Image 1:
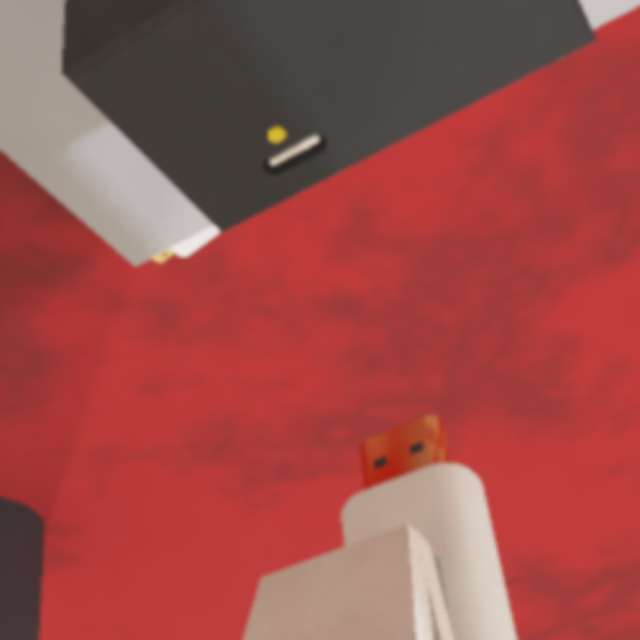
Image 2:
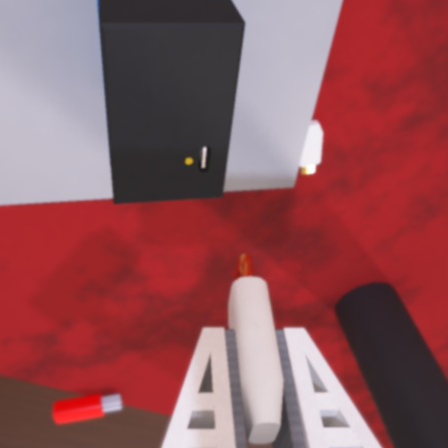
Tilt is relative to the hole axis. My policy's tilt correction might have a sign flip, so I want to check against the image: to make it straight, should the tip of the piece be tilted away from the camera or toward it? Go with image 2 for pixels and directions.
The tip should be tilted toward the camera.
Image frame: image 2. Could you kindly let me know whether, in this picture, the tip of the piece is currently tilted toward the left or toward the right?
The tip is tilted toward the right.
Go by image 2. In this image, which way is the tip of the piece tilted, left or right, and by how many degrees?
Right, 7 degrees
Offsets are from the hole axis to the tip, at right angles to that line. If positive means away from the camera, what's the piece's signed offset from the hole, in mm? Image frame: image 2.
-6 mm
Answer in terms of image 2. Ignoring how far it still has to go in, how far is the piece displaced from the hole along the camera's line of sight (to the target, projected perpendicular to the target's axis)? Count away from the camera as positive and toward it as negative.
-6 mm
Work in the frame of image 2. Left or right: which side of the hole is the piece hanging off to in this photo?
right
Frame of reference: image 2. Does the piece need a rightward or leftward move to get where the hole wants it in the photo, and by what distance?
Leftward, 1 mm
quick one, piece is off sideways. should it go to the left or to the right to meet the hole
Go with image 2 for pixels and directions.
to the left
